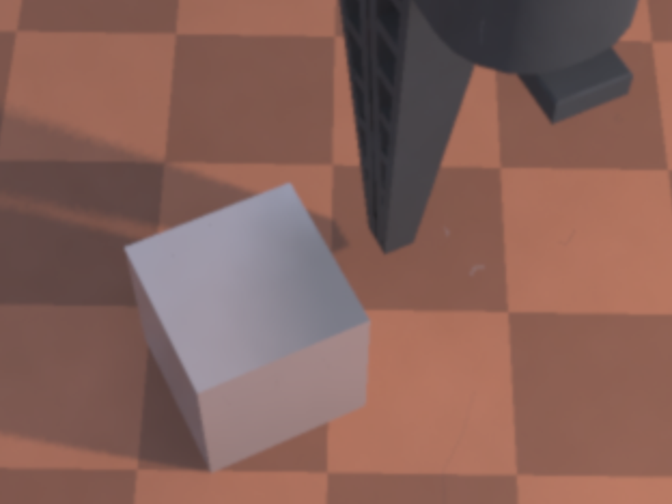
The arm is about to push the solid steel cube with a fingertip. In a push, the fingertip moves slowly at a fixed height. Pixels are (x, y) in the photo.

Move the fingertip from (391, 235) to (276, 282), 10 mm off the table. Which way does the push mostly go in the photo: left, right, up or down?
left

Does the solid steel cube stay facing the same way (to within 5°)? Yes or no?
No
